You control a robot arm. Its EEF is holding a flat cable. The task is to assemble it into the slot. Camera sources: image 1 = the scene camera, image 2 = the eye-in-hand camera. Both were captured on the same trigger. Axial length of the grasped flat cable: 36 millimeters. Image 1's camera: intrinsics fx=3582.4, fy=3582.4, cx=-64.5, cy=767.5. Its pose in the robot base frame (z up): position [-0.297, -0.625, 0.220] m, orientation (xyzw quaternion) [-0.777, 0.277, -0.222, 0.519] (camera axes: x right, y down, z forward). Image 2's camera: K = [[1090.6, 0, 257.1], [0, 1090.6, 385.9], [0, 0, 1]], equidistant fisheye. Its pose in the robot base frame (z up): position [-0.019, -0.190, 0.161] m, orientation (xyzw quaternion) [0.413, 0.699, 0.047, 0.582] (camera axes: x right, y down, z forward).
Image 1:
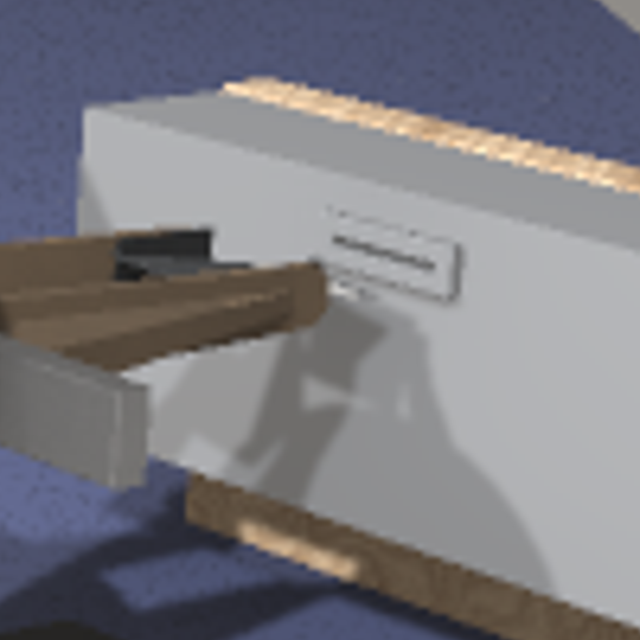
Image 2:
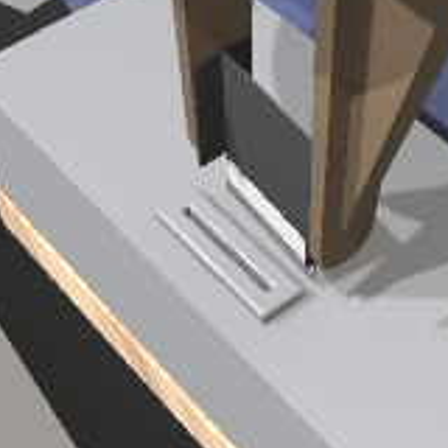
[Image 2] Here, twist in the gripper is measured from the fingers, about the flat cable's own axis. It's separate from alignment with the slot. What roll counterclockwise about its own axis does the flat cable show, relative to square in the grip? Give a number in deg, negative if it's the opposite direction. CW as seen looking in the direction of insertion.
0
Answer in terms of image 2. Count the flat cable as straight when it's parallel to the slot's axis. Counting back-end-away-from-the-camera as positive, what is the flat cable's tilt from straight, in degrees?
-13 degrees
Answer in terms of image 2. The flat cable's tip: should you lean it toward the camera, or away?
toward
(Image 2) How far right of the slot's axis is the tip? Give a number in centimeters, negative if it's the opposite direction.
0.7
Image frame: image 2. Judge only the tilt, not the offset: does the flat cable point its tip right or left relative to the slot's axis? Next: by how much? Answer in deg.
1° left
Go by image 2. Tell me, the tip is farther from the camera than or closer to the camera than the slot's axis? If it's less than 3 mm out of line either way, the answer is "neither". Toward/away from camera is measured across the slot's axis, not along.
neither
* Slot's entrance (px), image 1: [381, 254]
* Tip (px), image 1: [340, 282]
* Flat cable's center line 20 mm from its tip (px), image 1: [234, 274]
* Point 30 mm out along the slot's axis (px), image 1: [243, 277]
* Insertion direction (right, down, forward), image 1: [0.75, -0.20, 0.63]
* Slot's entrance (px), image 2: [226, 246]
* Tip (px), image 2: [270, 234]
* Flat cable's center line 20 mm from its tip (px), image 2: [272, 168]
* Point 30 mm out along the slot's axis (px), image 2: [217, 104]
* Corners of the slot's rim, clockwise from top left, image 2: [182, 209], [189, 205], [273, 285], [266, 290]
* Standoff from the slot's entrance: 0.3 cm
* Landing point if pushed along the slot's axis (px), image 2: [270, 248]
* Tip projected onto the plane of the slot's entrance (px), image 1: [355, 279]
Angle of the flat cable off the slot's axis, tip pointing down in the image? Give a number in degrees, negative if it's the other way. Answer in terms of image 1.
10
